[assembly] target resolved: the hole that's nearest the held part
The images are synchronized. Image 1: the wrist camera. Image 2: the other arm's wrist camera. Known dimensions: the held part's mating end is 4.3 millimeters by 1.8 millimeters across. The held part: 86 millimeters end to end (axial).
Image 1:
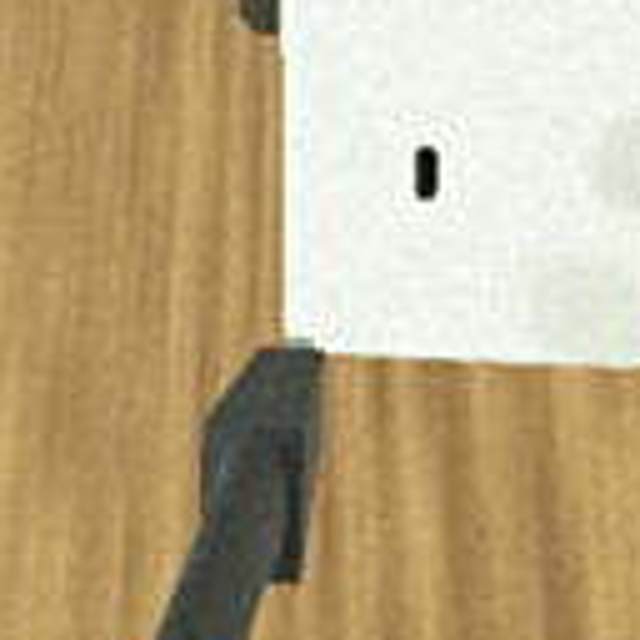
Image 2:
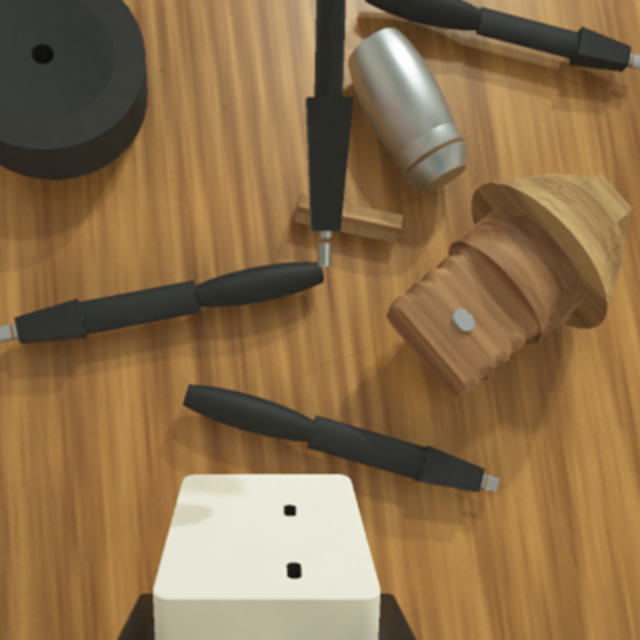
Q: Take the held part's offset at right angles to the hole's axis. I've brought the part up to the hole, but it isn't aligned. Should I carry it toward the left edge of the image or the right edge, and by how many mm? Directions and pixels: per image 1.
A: The right edge, 4.4 mm

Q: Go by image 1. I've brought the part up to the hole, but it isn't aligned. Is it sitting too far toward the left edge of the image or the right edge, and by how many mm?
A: The left edge, 4.4 mm

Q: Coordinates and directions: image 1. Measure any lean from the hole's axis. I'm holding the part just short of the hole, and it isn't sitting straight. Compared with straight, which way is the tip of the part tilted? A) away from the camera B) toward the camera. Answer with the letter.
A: A

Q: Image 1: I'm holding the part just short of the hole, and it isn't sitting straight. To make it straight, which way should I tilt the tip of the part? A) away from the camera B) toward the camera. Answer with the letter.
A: B

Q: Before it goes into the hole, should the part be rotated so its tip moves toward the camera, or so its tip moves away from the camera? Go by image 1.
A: It should be rotated so its tip moves toward the camera.
